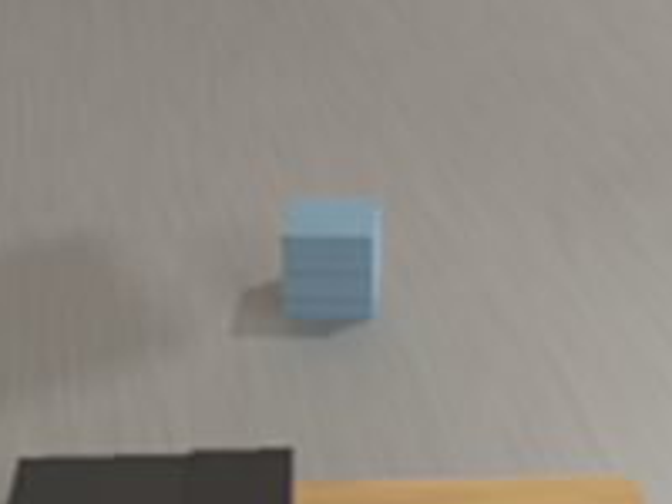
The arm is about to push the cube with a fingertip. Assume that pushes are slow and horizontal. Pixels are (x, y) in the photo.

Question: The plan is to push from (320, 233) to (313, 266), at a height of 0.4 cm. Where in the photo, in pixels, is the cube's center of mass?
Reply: (331, 256)

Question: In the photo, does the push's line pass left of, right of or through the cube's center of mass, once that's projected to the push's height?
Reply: Left of it

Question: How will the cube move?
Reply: It slides, and turns counterclockwise by about 20° (seen from above).
